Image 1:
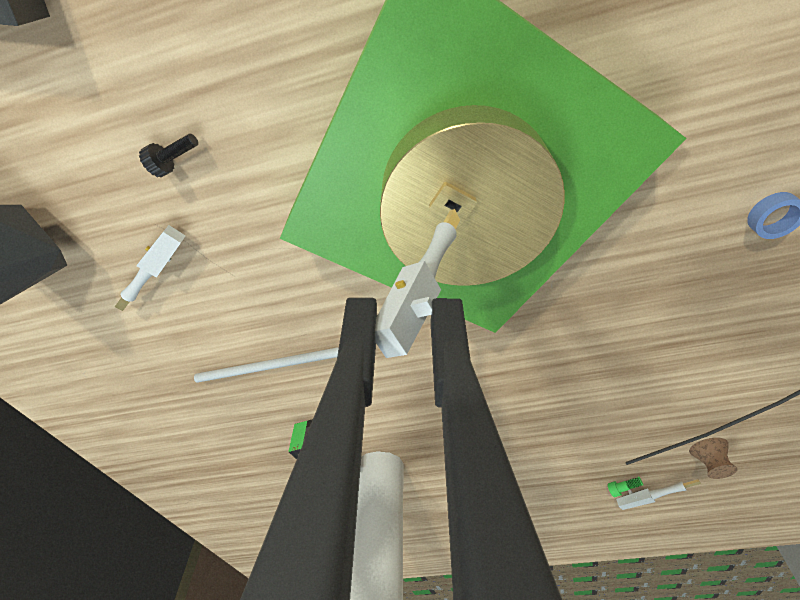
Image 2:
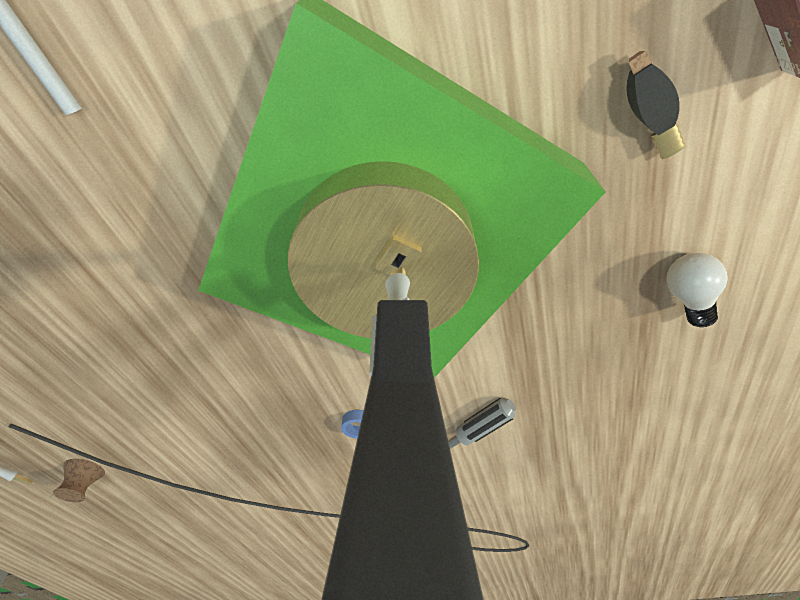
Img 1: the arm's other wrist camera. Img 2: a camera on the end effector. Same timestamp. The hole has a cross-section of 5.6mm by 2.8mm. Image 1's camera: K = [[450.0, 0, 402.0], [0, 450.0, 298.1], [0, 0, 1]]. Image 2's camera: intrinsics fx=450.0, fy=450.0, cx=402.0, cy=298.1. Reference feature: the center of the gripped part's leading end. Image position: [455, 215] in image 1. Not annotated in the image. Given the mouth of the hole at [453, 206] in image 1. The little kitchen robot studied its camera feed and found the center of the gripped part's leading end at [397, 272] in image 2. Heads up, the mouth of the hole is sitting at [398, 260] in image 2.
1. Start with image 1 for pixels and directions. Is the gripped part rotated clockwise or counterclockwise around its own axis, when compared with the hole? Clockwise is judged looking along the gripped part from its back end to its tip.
clockwise
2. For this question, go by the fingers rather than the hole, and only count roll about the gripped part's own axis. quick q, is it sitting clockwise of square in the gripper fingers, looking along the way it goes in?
no
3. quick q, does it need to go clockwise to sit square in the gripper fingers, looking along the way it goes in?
yes
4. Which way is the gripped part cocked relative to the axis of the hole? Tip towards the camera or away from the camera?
away
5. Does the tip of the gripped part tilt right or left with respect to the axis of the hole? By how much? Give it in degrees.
right, 18°
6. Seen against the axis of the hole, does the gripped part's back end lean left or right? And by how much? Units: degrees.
left, 18°
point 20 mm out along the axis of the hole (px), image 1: [457, 233]
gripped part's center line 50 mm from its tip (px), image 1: [413, 294]
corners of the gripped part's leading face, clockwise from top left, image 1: [449, 210], [454, 208], [460, 219], [455, 221]
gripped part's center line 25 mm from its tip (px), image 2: [397, 296]
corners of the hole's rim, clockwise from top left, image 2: [398, 253], [405, 256], [398, 267], [391, 264]
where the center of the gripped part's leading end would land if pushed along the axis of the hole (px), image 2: [398, 261]
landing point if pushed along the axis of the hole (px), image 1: [453, 206]
